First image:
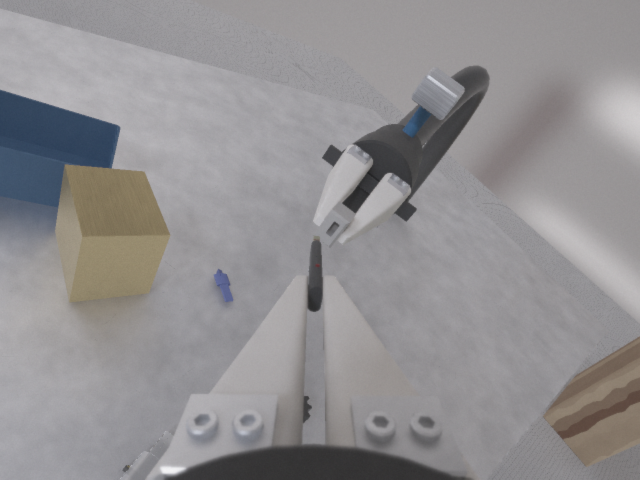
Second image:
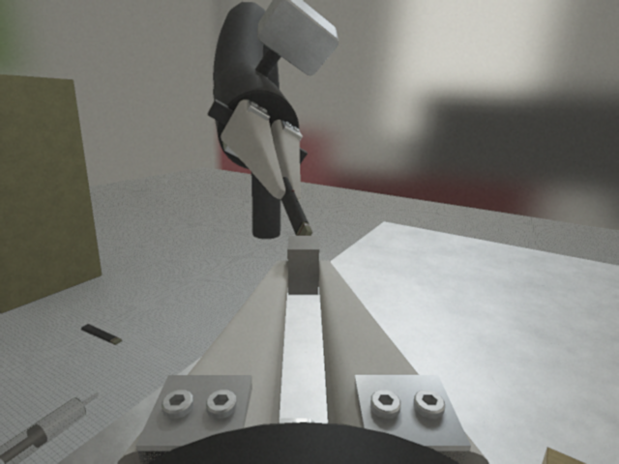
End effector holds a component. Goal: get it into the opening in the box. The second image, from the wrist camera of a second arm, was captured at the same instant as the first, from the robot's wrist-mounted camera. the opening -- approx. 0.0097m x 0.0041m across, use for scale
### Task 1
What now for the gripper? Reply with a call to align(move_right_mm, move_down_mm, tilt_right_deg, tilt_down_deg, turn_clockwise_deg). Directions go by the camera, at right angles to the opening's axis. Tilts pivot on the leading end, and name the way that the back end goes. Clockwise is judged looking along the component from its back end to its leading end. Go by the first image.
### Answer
align(2.9, -0.2, -19, 3, 25)

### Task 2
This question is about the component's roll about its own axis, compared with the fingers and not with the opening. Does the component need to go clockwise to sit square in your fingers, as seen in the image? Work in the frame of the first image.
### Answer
No

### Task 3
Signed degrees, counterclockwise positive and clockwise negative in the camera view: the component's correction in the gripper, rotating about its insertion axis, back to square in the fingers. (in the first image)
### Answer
8.1°
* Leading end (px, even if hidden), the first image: (315, 243)
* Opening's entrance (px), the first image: (332, 229)
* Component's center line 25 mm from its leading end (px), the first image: (315, 262)
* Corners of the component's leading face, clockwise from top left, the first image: (313, 235), (319, 236), (317, 251), (311, 250)
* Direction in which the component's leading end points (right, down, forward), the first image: [0.01, -0.35, 0.94]
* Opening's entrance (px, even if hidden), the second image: (301, 253)
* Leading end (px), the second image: (306, 238)
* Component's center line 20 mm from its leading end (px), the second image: (297, 217)
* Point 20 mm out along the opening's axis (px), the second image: (301, 236)
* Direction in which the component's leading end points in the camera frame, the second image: [0.24, 0.55, -0.80]
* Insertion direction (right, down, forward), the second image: [0.00, 0.36, -0.93]
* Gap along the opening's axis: 22 mm
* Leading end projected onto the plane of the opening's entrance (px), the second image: (306, 257)
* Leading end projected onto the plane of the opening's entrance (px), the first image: (327, 228)
